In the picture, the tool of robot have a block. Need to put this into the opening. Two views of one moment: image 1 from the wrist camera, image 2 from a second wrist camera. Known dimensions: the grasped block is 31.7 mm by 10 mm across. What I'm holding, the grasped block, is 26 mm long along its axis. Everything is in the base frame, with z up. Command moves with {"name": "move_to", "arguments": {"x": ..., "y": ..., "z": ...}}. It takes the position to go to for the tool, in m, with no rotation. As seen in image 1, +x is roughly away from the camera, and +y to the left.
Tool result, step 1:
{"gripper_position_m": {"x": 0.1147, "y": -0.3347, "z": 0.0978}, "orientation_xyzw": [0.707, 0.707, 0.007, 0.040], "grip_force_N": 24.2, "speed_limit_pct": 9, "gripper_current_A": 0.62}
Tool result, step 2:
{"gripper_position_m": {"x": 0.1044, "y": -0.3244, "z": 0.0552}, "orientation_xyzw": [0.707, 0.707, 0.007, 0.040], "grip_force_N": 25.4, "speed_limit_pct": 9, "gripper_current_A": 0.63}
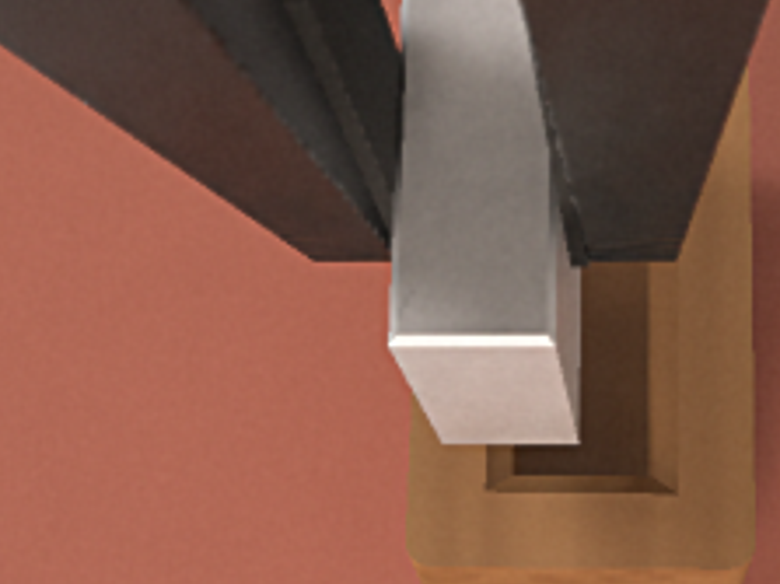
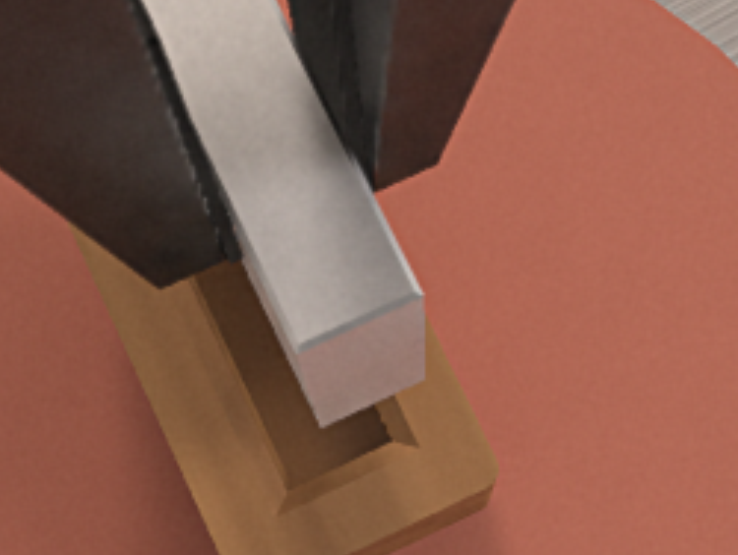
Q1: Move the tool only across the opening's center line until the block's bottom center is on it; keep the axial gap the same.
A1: {"name": "move_to", "arguments": {"x": 0.1058, "y": -0.3296, "z": 0.0552}}
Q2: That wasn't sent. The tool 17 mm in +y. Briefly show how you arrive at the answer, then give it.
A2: Now at {"x": 0.1044, "y": -0.3244, "z": 0.0552}
Move by {"x": 0.0000, "y": 0.0170, "z": 0.0000}
x: 0.1044 + 0.0000 = 0.1044
y: -0.3244 + 0.0170 = -0.3074
z: 0.0552 + 0.0000 = 0.0552
Final answer: {"name": "move_to", "arguments": {"x": 0.1044, "y": -0.3074, "z": 0.0552}}
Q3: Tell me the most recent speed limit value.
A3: 9%
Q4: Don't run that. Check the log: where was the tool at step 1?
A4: {"x": 0.1147, "y": -0.3347, "z": 0.0978}
